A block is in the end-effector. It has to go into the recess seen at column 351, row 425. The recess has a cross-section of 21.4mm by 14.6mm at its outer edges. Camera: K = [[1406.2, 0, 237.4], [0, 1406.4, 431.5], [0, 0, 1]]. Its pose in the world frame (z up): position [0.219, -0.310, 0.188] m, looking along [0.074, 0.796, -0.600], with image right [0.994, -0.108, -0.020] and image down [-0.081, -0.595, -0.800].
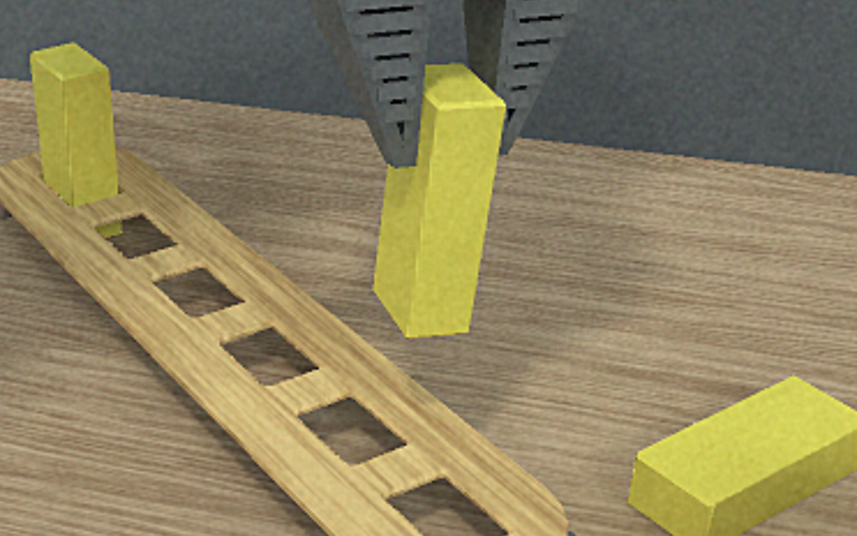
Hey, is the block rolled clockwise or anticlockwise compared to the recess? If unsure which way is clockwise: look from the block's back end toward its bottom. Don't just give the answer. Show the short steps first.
Across its bottom, its midline runs from (391, 315) to (446, 310)
Matched to the recess, that would run from (395, 319) to (442, 306)
So it's rolled about 16° clockwise
Answer: Clockwise

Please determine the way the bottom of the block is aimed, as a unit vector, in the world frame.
[-0.08, -0.03, -1.00]

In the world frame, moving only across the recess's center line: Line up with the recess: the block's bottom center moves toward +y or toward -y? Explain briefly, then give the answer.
Move to the right ≈ -12.8 mm, along [0.98, -0.22, 0.00]
Move further from the camera ≈ -10.6 mm, along [0.22, 0.98, 0.00]
y: -12.8 × -0.22 + -10.6 × 0.98 = -7.6 mm
Answer: -y

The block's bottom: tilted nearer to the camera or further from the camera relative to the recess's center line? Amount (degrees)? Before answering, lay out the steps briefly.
If it were straight, the block would be seen about 58° from end-on
It's seen about 61° from end-on
Its back end leans 61 - 58 = 3° further from the camera, so its bottom points nearer to the camera
Answer: Nearer, 3 deg

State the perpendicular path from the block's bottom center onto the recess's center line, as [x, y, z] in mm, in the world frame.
[-14.8, -7.5, 0.0]

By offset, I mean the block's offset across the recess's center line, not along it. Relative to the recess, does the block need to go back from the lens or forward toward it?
Forward toward the lens, 10.6 mm.

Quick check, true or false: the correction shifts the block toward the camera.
True

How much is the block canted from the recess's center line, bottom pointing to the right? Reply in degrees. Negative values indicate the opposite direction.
-4

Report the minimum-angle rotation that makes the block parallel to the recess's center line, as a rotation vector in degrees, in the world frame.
[2, -4, 0]

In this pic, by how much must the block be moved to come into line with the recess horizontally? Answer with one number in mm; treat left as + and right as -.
+12.8 mm

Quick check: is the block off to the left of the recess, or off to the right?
It's off to the right.

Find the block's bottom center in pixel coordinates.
(419, 313)

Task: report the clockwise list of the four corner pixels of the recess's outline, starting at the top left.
(293, 410), (351, 389), (410, 440), (351, 463)

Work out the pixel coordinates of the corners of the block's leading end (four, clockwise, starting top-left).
(376, 293), (430, 288), (464, 333), (407, 339)

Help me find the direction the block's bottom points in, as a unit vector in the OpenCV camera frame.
[-0.05, 0.82, 0.57]

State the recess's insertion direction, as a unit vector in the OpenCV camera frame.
[0.02, 0.80, 0.60]

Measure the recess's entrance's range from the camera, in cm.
29.3 cm

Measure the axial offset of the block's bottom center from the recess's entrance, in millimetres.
21.5 mm

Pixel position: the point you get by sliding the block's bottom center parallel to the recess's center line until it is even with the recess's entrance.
(413, 398)

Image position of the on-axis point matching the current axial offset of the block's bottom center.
(354, 338)

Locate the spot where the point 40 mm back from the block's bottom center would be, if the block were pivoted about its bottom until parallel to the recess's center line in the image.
(431, 130)
